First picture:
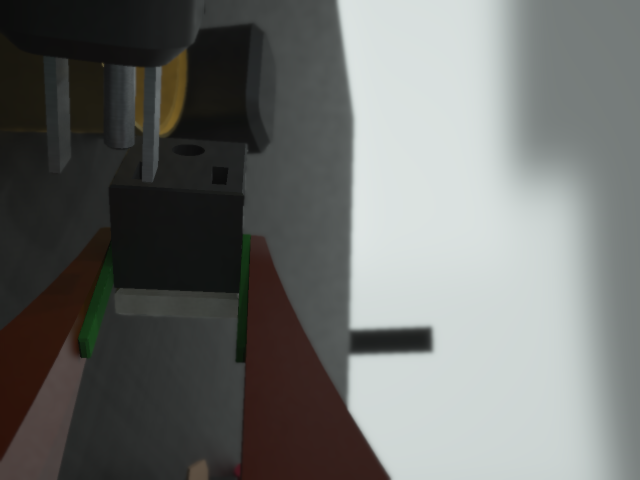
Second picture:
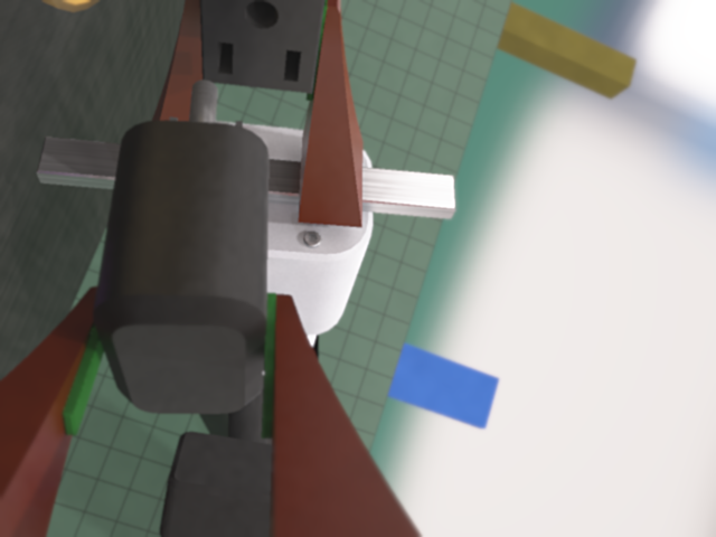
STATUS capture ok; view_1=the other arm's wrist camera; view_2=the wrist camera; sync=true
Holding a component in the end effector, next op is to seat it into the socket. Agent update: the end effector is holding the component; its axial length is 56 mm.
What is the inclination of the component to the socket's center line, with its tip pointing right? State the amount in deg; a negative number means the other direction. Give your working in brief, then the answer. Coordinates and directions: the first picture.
Tip at (112, 158)
20 mm back along its center line: (112, 24)
If it were straight, that would be at (105, 24)
The difference has a component of 7.2 px right
At about 7.55 px/mm, that's 7.2 / 7.55 = 1.0 mm
Its tail end leans asin(1.0 / 20) = 3° that way, so its tip points left
Answer: -3
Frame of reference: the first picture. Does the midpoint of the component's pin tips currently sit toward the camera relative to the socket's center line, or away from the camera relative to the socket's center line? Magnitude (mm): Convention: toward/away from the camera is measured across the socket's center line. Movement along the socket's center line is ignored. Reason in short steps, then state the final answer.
The first picture: tip at (112, 158), socket at (185, 161)
The second picture: tip at (206, 110), socket at (260, 41)
Let g be the gap along the axis, d the offset away from the first picture's camera, and s the offset to the right in the first picture
s ≈ -11.6 mm
In the first picture it looks 0.1 mm out along the axis: 0.93 g + 0.37 d + 0.02 s = 0.1
In the second picture it looks 14.3 mm out along the axis: 0.65 g - 0.75 d - 0.15 s = 14.3
Solving: g = 5.2 mm, d = -12.2 mm
Answer: 12.2 mm toward
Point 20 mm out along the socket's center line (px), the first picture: (185, 47)
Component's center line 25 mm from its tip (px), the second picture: (198, 212)
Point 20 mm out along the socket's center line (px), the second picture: (252, 120)
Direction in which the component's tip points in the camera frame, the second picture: [-0.06, -0.84, 0.54]
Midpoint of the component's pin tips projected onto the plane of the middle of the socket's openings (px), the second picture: (209, 91)
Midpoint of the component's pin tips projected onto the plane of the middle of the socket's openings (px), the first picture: (114, 190)
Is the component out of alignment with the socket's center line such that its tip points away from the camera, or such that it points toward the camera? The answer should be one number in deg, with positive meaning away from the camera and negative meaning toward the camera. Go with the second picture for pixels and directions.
1
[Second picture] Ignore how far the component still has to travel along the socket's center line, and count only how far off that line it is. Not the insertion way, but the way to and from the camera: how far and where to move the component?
14.6 mm closer to the camera
